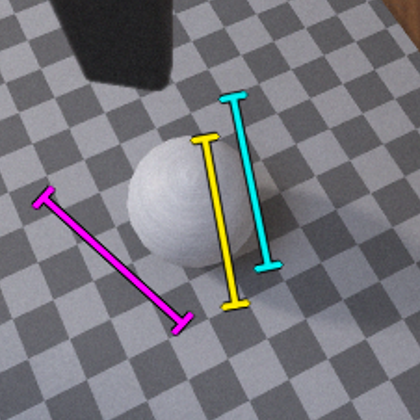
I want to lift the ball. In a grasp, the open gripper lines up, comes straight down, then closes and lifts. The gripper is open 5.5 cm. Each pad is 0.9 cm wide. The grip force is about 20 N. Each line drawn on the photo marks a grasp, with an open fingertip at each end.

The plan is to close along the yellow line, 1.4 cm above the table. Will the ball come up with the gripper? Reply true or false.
true
